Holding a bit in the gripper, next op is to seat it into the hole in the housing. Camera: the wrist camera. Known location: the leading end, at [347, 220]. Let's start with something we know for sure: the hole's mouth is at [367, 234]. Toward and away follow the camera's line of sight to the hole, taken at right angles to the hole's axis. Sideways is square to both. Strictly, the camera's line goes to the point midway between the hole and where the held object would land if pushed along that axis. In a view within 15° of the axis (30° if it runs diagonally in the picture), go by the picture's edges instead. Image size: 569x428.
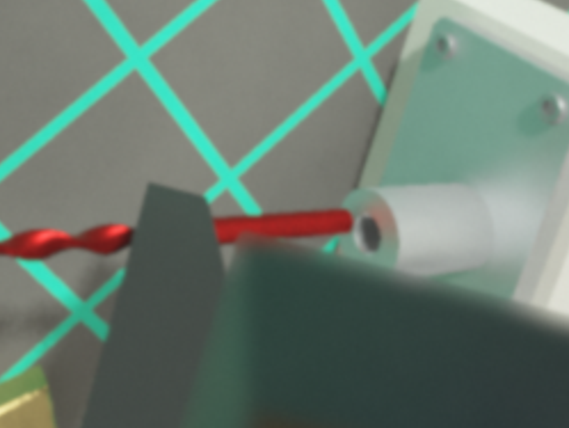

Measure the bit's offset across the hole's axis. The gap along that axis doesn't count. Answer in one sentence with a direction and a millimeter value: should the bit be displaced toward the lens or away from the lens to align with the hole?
It should be displaced 3.2 mm toward the lens.

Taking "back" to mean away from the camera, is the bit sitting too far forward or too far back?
too far back

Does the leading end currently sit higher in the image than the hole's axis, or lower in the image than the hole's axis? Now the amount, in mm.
2.6 mm higher

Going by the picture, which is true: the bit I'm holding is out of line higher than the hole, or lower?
higher

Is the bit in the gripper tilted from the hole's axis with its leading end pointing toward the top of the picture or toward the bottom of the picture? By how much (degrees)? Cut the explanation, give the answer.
0 deg

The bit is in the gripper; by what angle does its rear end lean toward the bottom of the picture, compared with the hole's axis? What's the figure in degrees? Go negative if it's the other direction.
0
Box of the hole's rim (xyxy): [355, 215, 379, 253]
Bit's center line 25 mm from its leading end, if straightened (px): [232, 229]
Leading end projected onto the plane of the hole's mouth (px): [353, 220]
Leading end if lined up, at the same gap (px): [360, 235]
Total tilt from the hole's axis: 0 deg
